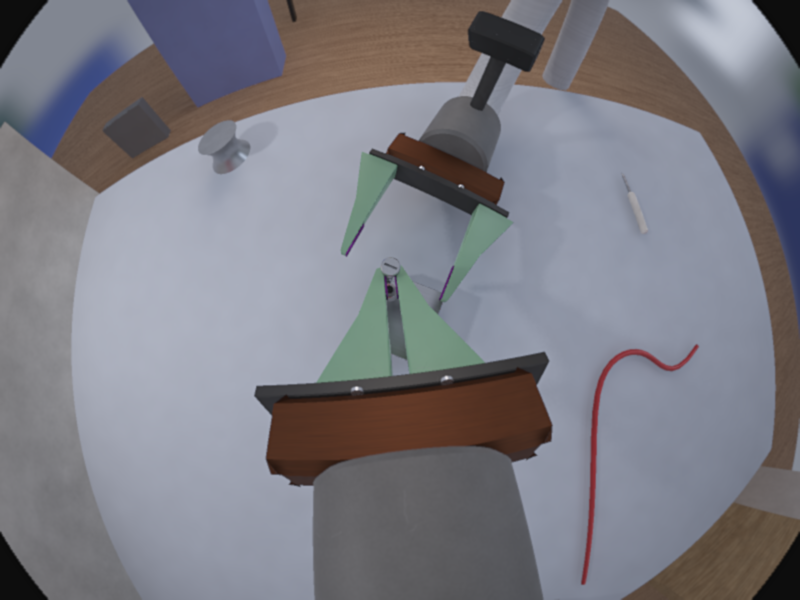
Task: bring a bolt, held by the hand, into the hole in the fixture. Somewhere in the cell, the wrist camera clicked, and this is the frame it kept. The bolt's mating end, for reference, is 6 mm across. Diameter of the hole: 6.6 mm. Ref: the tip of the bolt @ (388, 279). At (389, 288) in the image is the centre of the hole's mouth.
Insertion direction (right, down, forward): [0.01, 0.21, 0.98]
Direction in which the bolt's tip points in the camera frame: [-0.08, 0.14, 0.99]
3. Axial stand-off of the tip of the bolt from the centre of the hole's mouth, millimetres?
Unclear from nearly end-on: roughly 0 to 20 mm. A look from the side would settle it.
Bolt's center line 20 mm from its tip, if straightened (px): (386, 271)
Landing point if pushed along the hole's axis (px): (388, 285)
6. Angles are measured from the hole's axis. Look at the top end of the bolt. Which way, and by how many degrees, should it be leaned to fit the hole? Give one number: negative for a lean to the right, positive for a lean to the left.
+4°
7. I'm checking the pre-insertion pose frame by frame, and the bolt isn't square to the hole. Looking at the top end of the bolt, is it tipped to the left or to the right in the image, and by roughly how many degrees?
To the right, about 4°
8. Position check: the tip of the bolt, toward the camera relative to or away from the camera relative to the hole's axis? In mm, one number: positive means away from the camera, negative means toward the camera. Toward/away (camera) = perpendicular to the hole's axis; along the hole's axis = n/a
3.0
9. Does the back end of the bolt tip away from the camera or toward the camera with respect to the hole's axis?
Toward
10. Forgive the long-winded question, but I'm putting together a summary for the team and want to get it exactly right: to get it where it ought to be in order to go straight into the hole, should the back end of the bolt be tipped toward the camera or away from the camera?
Away
